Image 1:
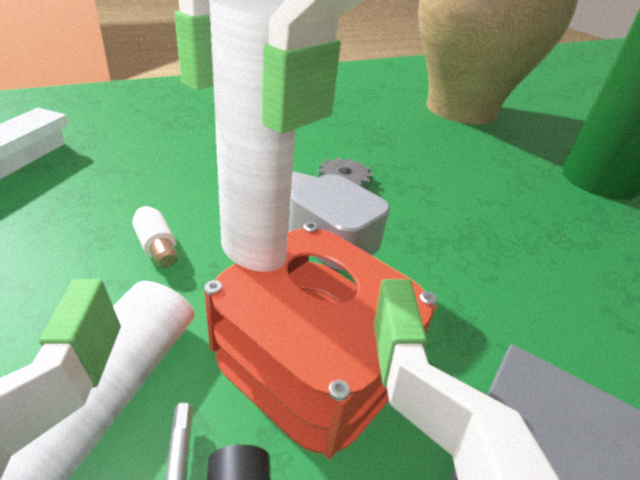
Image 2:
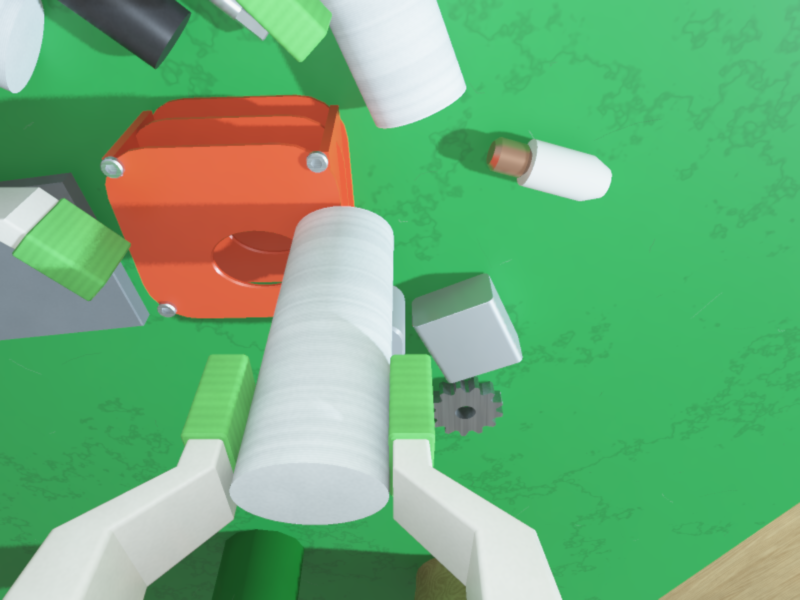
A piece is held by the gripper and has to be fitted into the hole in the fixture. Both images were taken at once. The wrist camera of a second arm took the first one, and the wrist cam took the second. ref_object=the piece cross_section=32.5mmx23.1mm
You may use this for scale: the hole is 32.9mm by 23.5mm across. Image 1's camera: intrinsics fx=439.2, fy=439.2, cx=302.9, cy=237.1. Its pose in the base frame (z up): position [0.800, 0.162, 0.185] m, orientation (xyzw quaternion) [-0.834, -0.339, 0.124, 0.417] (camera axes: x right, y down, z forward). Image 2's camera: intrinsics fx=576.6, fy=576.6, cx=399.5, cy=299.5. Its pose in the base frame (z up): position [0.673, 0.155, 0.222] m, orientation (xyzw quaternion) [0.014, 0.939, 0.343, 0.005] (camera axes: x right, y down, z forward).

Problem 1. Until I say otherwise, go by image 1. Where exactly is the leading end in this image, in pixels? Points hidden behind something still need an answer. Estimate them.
(253, 248)

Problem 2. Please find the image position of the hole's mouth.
(322, 275)

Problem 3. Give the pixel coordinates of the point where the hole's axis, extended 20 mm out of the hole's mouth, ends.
(327, 238)

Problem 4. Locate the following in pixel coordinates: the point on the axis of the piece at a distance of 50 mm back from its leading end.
(254, 141)

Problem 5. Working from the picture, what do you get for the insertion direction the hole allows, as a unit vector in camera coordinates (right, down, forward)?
[-0.08, 0.78, 0.62]

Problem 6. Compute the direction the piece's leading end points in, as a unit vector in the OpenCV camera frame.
[-0.08, 0.78, 0.62]

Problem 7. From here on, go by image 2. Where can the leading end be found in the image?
(344, 236)

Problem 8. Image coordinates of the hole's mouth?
(260, 260)

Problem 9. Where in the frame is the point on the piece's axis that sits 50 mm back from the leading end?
(329, 343)

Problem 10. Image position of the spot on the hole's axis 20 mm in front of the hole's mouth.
(248, 298)

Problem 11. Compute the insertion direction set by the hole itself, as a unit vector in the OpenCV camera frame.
[0.00, -0.64, 0.76]

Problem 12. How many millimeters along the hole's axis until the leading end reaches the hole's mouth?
2.1 mm

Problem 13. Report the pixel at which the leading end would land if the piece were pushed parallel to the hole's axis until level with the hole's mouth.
(344, 233)

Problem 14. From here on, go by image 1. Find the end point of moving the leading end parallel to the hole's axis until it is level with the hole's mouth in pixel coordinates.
(253, 252)

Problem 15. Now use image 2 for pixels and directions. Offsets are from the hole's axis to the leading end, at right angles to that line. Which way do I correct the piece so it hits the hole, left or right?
left

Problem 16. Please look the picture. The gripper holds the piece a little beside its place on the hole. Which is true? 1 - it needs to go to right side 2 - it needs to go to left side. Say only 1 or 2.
2

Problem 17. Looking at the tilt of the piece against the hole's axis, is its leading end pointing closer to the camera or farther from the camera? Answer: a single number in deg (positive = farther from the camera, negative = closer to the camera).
0

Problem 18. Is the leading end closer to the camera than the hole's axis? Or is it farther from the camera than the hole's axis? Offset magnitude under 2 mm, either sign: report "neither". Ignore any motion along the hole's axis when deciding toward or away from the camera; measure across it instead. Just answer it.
Closer

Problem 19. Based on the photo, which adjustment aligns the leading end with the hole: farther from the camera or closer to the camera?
Farther

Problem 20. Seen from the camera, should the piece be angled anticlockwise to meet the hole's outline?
Yes

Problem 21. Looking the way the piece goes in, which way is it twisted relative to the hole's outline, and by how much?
Clockwise, 2°
